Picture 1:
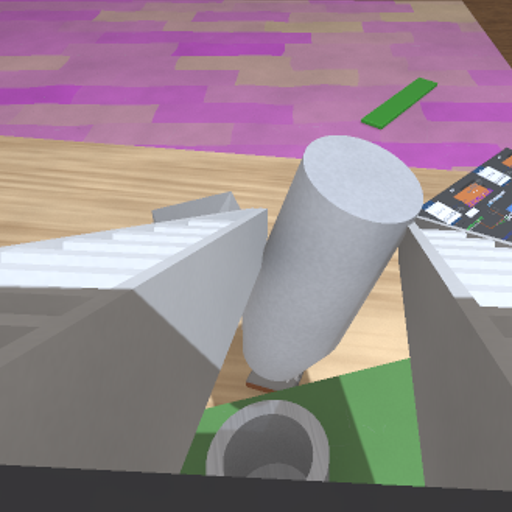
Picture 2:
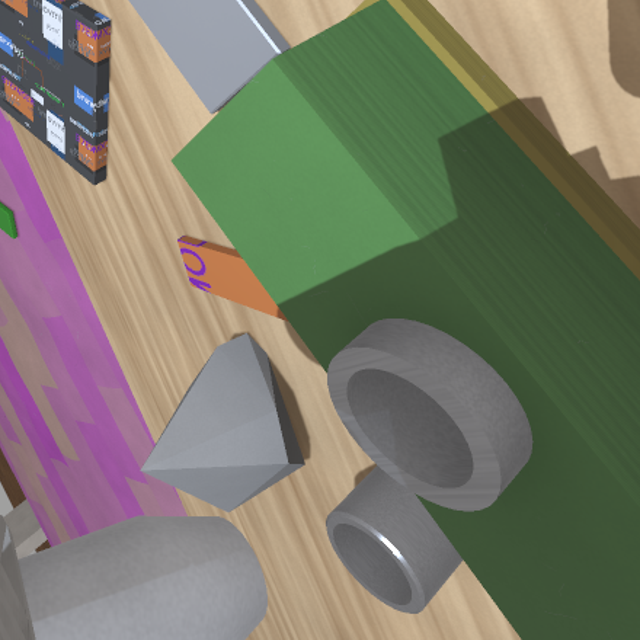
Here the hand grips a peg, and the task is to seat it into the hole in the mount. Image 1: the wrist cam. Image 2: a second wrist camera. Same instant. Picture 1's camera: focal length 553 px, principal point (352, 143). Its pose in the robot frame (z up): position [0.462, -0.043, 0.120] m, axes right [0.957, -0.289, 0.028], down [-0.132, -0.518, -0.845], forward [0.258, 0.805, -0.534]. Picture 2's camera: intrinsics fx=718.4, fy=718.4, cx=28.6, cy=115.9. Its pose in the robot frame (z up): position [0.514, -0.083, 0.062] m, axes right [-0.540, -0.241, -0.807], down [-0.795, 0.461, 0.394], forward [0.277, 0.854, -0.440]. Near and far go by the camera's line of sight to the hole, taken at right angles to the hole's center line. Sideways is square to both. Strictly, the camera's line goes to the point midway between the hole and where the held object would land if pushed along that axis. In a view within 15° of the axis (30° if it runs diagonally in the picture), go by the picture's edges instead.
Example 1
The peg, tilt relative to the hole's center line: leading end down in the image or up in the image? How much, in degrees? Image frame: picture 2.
15° down
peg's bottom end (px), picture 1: (275, 349)
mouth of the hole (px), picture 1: (268, 456)
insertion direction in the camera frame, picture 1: [-0.03, 0.85, 0.53]
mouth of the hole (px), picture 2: (405, 427)
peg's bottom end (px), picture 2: (232, 568)
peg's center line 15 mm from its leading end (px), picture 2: (153, 603)
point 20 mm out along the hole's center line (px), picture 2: (337, 496)
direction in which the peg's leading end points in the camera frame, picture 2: [0.90, -0.06, 0.44]
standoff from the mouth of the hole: 43.6 mm
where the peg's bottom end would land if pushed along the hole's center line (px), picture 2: (395, 408)
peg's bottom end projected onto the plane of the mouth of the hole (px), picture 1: (283, 456)

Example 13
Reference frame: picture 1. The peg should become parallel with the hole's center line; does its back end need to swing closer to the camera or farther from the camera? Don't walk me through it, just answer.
farther

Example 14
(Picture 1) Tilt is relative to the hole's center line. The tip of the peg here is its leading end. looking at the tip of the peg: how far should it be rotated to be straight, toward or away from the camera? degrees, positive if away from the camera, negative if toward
-6°
